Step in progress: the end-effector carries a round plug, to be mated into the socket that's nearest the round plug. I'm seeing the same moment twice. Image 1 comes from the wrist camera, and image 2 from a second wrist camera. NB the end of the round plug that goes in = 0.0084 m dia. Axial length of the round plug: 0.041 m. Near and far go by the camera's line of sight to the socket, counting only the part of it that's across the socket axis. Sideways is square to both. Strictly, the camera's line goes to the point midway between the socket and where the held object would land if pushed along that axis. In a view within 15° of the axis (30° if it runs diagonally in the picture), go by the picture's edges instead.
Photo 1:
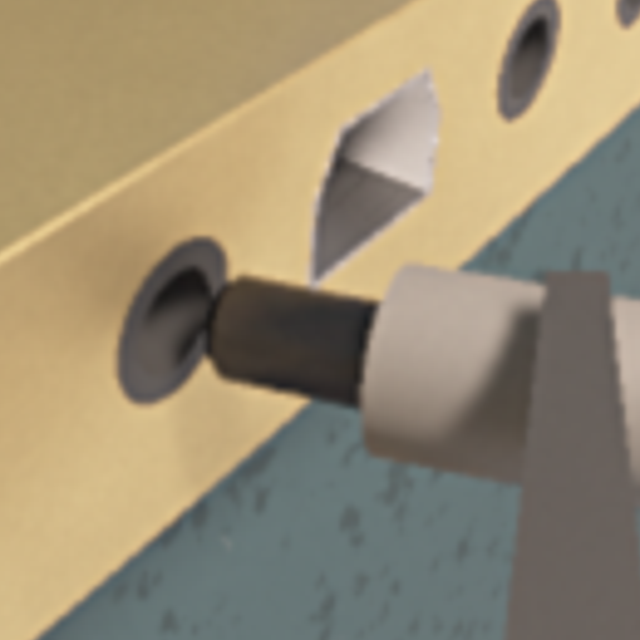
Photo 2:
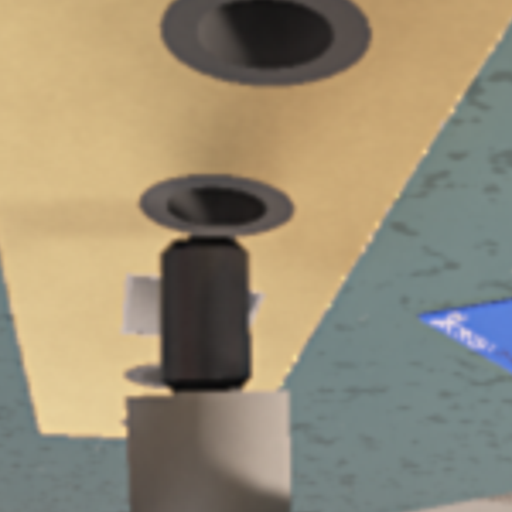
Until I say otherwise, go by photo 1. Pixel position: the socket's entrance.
(174,321)
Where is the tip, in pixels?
(219,324)
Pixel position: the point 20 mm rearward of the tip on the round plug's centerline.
(472,374)
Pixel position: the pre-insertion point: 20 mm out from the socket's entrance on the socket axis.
(401,428)
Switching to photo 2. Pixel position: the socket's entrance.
(216,207)
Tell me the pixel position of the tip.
(204,240)
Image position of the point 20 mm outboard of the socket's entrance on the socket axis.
(205,425)
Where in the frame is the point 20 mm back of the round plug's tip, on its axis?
(208,460)
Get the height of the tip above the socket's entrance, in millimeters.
2 mm
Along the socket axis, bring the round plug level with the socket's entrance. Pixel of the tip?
(205,218)
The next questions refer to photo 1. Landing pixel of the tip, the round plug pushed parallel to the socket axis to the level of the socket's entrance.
(196,313)
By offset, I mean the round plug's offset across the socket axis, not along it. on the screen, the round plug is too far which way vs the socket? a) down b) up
b
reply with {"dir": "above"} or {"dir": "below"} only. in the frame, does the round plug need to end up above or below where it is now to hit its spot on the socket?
{"dir": "below"}
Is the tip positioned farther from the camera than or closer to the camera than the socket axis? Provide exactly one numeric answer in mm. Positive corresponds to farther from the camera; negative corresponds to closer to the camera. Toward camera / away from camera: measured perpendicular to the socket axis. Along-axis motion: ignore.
3
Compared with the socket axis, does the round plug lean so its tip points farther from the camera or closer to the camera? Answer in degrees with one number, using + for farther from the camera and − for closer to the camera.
-6
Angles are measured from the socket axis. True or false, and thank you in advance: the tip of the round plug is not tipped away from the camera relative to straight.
True
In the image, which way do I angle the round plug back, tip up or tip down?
Tip up
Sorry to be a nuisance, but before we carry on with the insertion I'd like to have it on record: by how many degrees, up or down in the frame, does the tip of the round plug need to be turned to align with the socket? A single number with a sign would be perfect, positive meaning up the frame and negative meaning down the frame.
+13°
